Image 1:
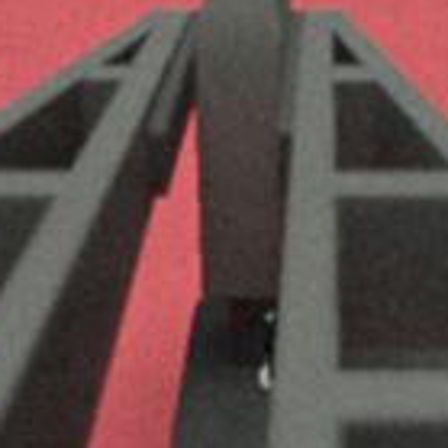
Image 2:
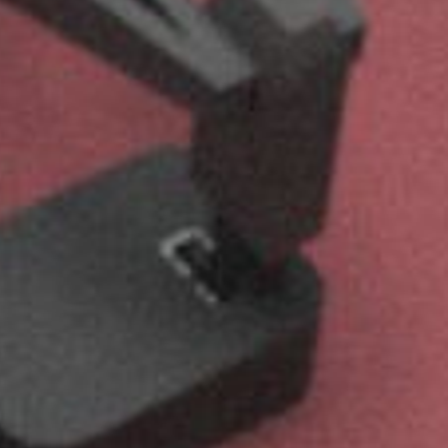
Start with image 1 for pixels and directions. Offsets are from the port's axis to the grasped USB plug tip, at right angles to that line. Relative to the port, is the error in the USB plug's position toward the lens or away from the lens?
Away from the lens
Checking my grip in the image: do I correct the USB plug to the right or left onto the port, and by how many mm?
Right, 4.7 mm
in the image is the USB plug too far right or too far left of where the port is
too far left
